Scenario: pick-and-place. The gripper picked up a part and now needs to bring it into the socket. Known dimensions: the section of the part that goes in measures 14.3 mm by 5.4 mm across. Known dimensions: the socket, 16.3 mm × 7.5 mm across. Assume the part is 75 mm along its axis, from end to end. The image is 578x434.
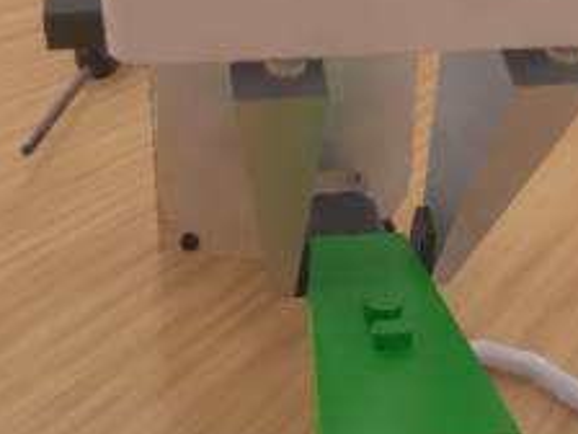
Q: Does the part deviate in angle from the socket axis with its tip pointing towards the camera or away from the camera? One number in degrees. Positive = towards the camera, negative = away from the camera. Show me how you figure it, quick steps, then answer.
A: Tip at (337, 200)
50 mm back along its center line: (384, 364)
If it were straight, that would be at (393, 352)
The difference has a component of 9.1 px away from the camera
At about 5.43 px/mm, that's 9.1 / 5.43 = 1.7 mm
Its back end leans asin(1.7 / 50) = 2° that way, so its tip points towards the camera
=> 2
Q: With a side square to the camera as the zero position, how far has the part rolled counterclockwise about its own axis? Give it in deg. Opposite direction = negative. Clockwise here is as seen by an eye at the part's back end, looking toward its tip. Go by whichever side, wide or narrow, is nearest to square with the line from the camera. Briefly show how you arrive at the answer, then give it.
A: Across its tip, its midline runs from (311, 202) to (363, 199)
Square to the camera, that would run from (312, 208) to (362, 193)
So it's rolled about 15° clockwise
=> -15
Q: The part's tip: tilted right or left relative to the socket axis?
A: Right
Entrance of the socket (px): (328, 188)
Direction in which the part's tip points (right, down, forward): [-0.13, -0.39, 0.91]
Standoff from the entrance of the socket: 4.2 mm
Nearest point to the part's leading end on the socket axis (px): (331, 198)
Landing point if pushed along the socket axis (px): (333, 191)
